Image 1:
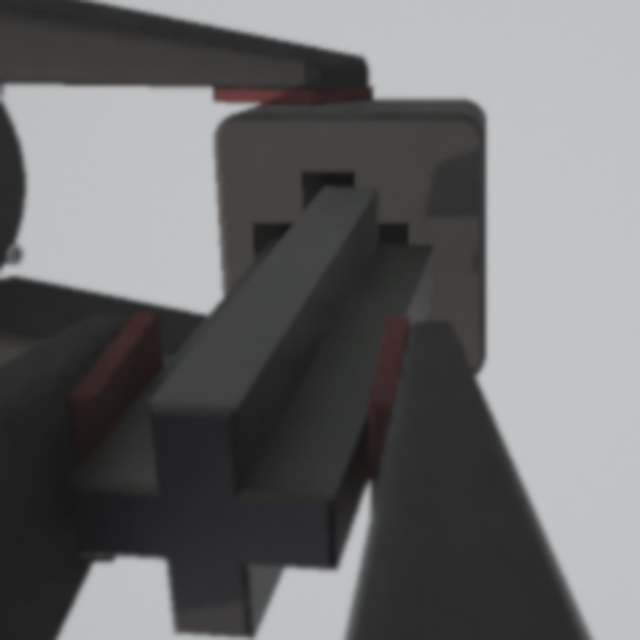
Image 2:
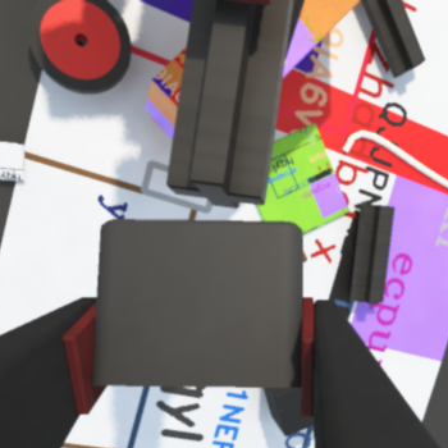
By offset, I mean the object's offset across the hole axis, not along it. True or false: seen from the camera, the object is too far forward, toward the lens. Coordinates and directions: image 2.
False
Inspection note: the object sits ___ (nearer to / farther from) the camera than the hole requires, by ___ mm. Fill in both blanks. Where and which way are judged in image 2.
Farther from, 4.2 mm
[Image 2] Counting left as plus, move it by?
0.8 mm
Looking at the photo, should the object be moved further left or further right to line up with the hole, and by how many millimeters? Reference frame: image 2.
Further left, 0.8 mm
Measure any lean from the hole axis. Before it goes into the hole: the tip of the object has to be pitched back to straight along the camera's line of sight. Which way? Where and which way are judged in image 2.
Toward the lens
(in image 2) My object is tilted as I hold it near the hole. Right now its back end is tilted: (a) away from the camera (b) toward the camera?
b
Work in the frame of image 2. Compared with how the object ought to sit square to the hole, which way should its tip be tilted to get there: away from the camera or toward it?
Toward it
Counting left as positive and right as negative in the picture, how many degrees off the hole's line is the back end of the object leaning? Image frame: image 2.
-6°
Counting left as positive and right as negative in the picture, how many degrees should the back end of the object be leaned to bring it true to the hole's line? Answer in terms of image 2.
6°
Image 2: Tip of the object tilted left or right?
Left
